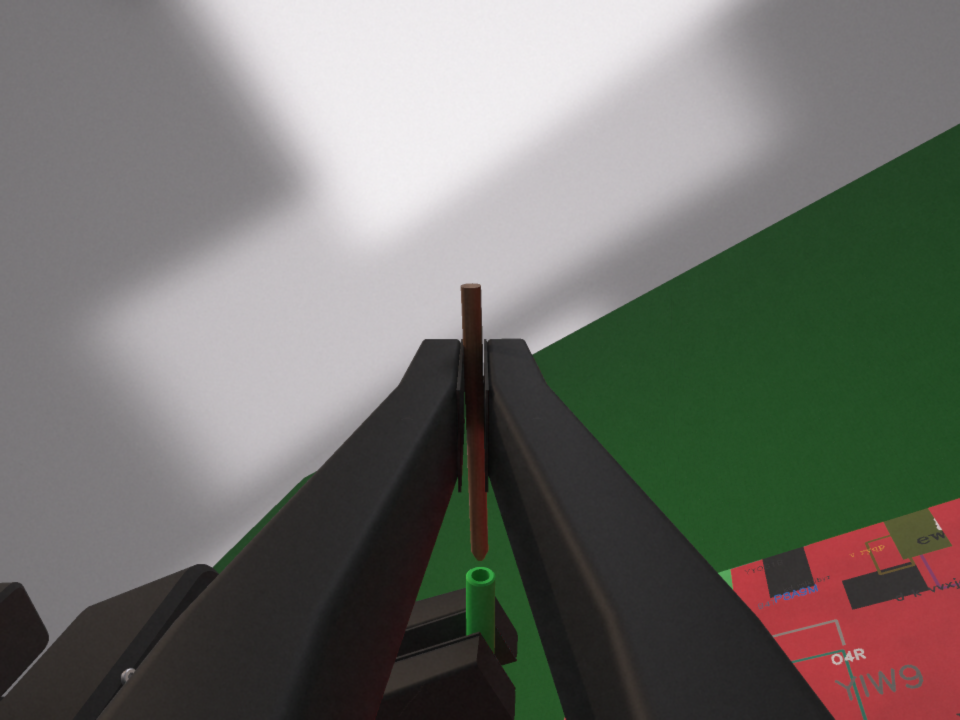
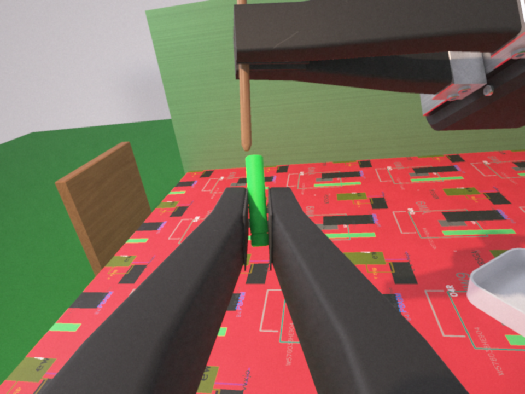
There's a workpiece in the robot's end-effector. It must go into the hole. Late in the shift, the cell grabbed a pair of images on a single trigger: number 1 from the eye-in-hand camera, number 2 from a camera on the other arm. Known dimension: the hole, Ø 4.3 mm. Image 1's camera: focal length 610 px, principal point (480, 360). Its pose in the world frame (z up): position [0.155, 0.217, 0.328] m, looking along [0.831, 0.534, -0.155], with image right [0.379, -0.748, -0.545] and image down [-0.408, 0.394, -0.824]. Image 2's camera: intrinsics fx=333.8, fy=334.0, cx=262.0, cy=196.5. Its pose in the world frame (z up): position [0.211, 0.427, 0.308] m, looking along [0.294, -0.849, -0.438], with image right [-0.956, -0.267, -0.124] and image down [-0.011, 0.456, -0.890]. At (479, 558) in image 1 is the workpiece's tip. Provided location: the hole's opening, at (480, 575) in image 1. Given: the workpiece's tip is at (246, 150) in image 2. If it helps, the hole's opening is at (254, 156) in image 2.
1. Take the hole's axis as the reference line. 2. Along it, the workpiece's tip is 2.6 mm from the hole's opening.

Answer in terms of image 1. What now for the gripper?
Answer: Move the workpiece 2.7 mm toward the camera. Then guide it straight in.
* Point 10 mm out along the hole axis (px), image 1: (480, 538)
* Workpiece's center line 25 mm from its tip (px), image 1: (476, 464)
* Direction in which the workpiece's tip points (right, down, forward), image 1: [0.03, 0.94, 0.35]
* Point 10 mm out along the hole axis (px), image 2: (252, 131)
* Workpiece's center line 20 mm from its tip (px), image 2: (245, 100)
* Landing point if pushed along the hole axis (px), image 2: (247, 157)
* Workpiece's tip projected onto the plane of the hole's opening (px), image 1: (480, 567)
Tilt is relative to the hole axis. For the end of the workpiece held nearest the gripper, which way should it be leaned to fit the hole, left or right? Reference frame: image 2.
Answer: left
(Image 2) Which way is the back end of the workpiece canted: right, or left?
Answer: It's canted right.
